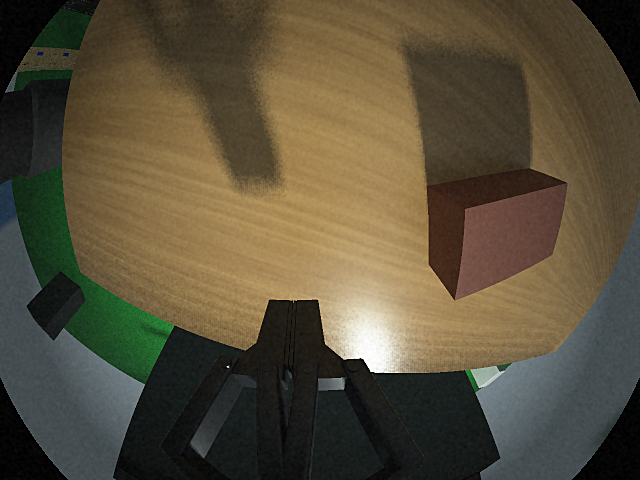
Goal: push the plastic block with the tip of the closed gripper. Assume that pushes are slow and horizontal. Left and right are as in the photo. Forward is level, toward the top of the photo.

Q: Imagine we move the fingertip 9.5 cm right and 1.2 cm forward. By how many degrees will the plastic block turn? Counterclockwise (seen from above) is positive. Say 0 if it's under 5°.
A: 19

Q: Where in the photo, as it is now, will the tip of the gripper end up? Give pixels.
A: [479, 277]

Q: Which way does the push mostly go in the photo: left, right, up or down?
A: right

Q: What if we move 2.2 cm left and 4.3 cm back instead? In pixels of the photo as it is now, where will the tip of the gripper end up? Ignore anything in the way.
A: [263, 356]

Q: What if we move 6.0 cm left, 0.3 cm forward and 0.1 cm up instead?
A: [177, 299]

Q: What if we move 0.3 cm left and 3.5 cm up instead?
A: [281, 379]

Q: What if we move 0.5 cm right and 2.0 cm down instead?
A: [306, 282]
